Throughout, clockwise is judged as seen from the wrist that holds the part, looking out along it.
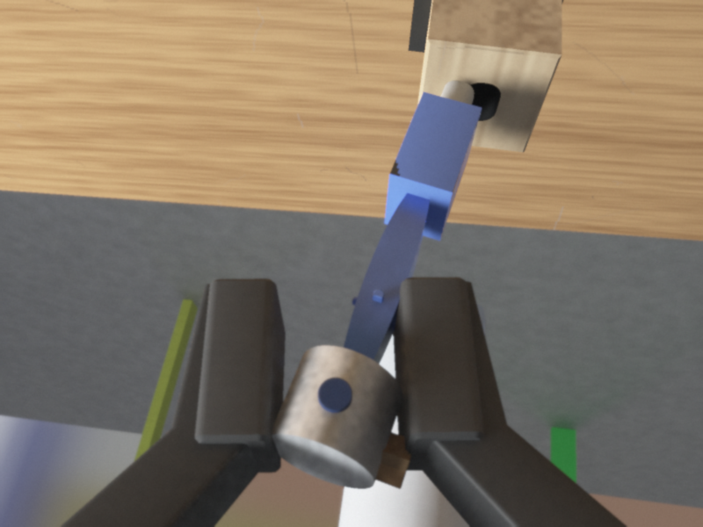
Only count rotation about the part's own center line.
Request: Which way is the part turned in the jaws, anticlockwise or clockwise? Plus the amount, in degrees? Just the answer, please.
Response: 0 deg
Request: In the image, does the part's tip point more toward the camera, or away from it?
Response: Away
